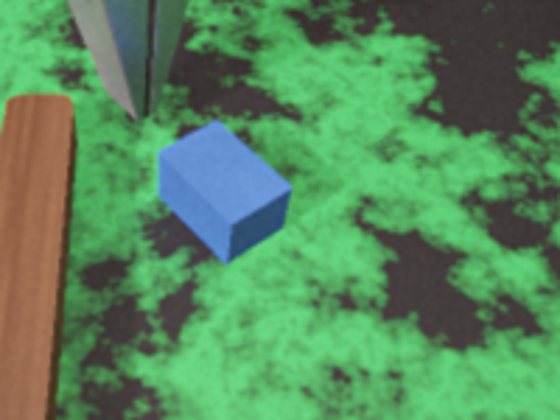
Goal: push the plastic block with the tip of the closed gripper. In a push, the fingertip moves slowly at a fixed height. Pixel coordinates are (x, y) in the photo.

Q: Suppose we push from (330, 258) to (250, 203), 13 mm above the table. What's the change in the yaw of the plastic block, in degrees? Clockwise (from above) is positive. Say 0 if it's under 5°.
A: 0
